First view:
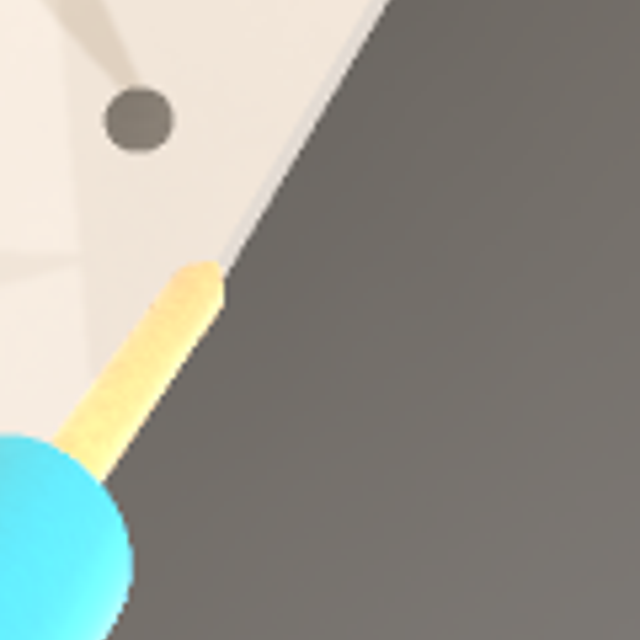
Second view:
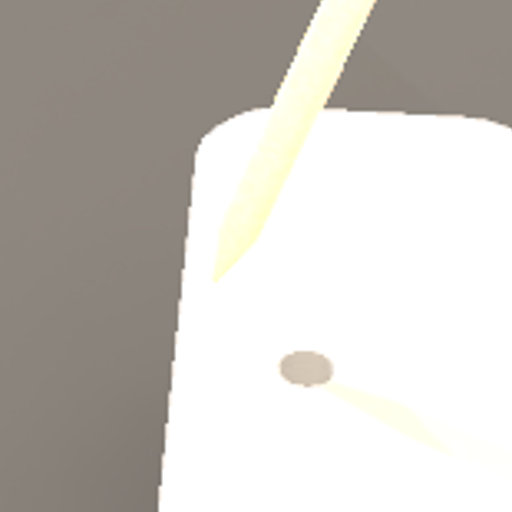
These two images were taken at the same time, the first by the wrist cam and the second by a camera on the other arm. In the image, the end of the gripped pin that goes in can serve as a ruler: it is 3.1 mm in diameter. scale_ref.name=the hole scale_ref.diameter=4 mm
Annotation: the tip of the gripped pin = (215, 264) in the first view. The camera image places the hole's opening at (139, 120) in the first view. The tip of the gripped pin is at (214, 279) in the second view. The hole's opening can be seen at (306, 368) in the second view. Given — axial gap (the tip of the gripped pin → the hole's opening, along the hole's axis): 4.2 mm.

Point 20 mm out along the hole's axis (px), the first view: (171, 269)
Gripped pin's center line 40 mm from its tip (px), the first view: (17, 543)
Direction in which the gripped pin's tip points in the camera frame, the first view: [0.33, -0.13, 0.94]
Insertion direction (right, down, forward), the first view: [0.00, -0.23, 0.97]
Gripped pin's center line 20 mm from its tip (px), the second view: (324, 51)
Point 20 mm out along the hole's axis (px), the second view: (323, 136)
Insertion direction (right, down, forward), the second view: [-0.02, 0.79, 0.62]
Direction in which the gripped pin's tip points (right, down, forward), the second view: [-0.35, 0.77, 0.54]
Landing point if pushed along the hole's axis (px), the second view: (213, 325)
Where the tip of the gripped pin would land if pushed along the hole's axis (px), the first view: (208, 233)

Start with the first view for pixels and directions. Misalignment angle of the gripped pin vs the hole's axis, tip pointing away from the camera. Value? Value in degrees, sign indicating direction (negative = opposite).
10

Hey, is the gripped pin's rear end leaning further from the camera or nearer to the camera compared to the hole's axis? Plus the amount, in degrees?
Nearer, 10°

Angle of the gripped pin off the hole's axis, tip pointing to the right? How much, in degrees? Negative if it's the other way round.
17

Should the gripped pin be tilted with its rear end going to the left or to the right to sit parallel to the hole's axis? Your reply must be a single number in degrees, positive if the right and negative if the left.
17

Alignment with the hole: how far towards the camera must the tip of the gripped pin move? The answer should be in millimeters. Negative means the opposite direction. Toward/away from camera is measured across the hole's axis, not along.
7.7

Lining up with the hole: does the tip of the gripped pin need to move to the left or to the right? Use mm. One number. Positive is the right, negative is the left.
-2.3

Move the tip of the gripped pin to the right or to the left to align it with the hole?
Left
